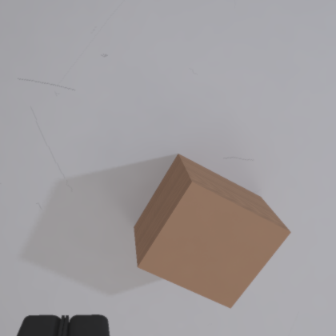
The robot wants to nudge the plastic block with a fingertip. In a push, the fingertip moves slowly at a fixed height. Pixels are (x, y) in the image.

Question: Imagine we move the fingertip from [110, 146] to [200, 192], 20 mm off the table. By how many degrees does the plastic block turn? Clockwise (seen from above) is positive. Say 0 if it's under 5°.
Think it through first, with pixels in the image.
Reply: In the image, it goes mostly right.
The center of mass is at [203, 229]. Projected to the push's height, it's at [202, 225].
The push's line passes above the center of mass.
Pushing right, above the center of mass, turns it clockwise.
Answer: 32
